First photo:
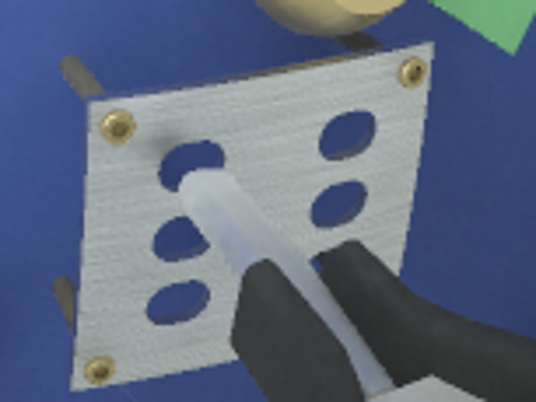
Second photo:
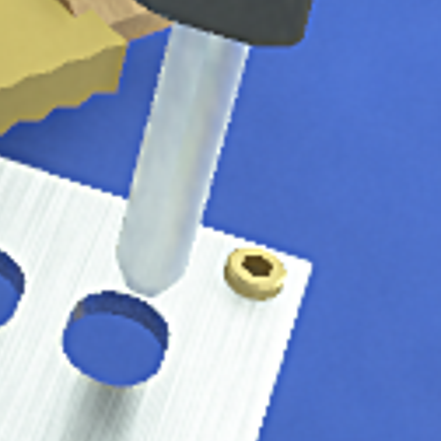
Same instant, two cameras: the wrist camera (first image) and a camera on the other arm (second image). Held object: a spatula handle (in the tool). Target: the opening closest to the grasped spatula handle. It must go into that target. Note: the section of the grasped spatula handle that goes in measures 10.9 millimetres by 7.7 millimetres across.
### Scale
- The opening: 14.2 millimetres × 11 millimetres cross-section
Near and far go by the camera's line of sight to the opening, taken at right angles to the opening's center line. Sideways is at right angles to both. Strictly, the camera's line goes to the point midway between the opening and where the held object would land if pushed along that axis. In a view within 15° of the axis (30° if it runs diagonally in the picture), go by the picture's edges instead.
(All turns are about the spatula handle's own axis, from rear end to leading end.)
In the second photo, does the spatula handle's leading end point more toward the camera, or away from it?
away
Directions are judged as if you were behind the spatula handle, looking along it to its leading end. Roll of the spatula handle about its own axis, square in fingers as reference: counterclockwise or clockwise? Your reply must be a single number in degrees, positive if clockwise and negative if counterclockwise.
-5
